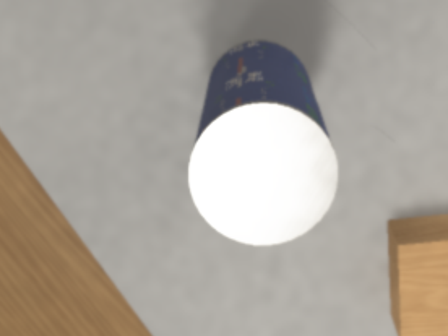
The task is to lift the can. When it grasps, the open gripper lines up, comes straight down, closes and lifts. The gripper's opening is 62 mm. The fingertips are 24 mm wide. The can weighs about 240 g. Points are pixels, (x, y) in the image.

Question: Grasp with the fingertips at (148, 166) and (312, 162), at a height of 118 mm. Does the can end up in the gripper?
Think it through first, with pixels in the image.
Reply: Way in: a finger hits the can at (329, 205).
Answer: No
